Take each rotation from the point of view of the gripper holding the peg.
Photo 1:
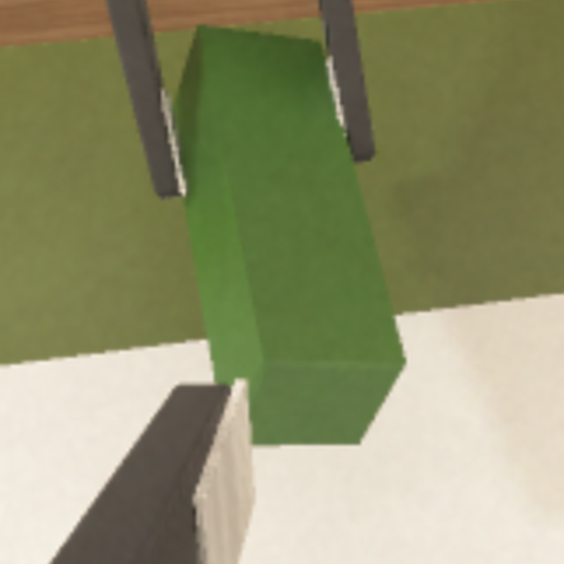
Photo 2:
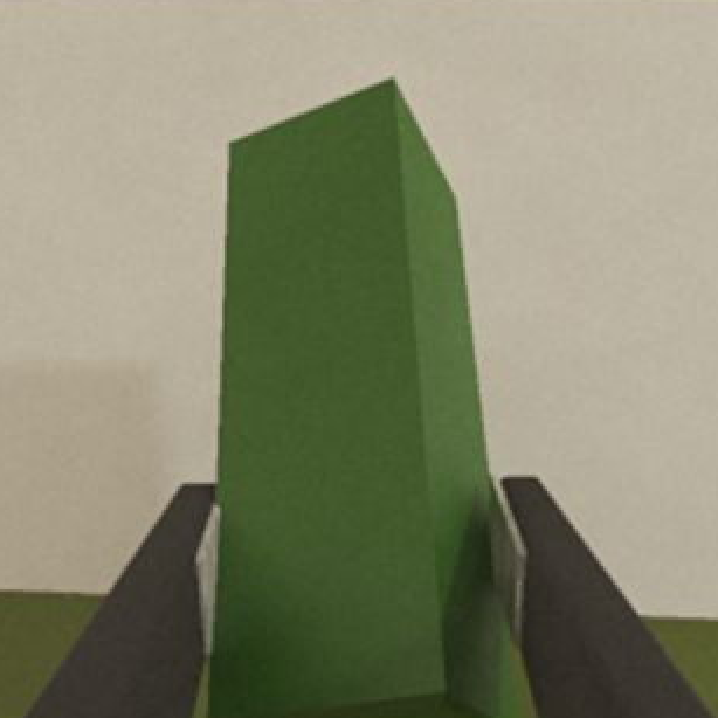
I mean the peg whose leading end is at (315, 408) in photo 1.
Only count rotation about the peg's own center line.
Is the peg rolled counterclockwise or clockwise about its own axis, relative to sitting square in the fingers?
counterclockwise
